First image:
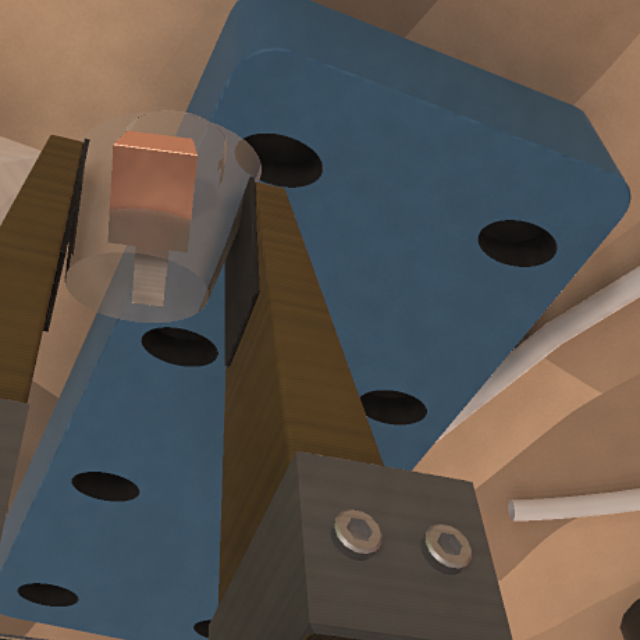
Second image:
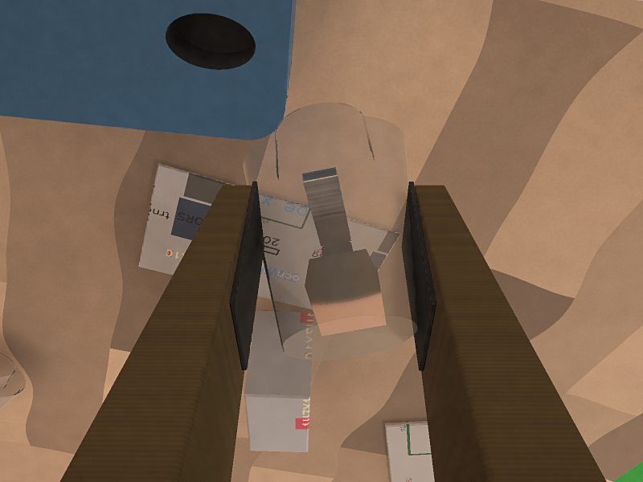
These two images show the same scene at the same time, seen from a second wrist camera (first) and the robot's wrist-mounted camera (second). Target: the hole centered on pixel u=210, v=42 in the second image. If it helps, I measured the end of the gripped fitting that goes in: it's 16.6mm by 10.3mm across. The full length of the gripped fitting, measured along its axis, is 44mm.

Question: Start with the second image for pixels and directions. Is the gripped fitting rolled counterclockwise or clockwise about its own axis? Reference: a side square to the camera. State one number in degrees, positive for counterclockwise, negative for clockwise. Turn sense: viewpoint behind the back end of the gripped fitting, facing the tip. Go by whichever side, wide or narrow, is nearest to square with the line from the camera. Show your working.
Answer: Across its tip, its midline runs from (277, 134) to (361, 117)
Square to the camera, that would run from (277, 131) to (362, 119)
So it's rolled about 4° counterclockwise
Final answer: 4
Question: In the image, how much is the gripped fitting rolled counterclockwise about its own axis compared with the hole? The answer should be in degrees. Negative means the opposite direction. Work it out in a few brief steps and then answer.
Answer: Across its tip, its midline runs from (277, 134) to (361, 117)
Matched to the hole, that would run from (276, 124) to (361, 127)
So it's rolled about 16° counterclockwise
Final answer: 16
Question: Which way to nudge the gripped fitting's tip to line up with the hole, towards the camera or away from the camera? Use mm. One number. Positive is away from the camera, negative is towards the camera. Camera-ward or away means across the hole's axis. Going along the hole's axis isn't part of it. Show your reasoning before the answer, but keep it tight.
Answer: The second image: tip at (319, 125), hole at (210, 42)
The first image: tip at (176, 139), hole at (279, 160)
Let g be the gap along the axis, d the offset away from the second image's camera, and s the offset to the right in the second image
s ≈ 22.8 mm
In the second image it looks 4.1 mm out along the axis: 0.41 g + 0.88 d - 0.22 s = 4.1
In the first image it looks -4.9 mm out along the axis: 0.56 g - 0.66 d - 0.51 s = -4.9
Solving: g = 15.6 mm, d = 3.1 mm
Final answer: -3.1
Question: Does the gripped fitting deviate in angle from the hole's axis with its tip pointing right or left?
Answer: left
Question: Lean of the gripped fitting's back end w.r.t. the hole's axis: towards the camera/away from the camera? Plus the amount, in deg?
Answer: away, 5 degrees
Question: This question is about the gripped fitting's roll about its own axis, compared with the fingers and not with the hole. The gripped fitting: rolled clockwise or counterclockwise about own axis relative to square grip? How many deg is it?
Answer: counterclockwise, 9 degrees
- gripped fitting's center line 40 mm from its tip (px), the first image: (142, 268)
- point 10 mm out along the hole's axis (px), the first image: (281, 192)
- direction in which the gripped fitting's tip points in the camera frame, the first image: [0.04, -0.49, 0.87]
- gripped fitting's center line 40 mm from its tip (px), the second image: (345, 309)
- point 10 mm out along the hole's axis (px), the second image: (201, 64)
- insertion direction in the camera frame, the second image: [0.01, -0.66, 0.75]
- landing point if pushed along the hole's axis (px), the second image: (321, 87)
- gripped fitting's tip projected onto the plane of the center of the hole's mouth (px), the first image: (180, 91)
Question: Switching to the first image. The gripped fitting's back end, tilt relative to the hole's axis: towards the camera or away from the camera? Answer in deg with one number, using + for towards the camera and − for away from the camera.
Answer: 9
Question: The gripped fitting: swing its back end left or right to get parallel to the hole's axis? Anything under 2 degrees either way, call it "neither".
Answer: right
